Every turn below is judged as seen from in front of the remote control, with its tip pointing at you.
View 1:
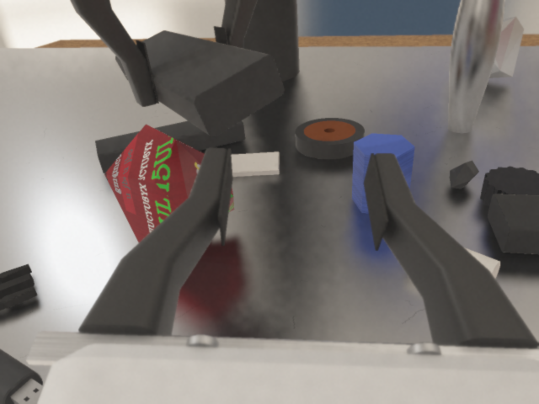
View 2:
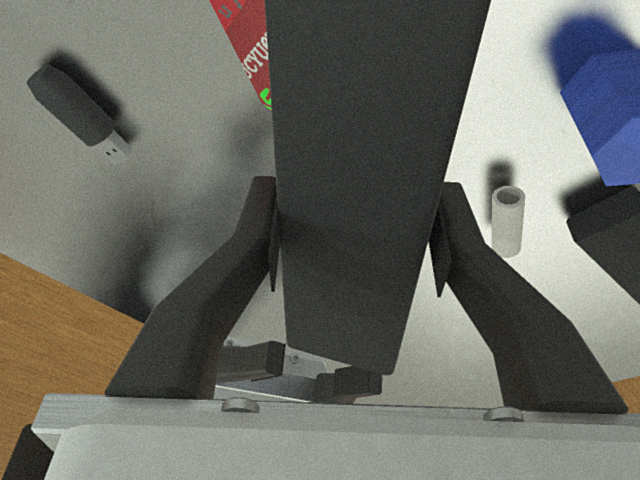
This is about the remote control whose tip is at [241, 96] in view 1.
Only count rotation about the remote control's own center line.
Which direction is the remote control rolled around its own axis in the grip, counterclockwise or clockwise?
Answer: Counterclockwise

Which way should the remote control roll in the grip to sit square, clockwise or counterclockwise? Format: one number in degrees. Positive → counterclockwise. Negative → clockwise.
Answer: -16

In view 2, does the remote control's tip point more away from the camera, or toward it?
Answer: Away
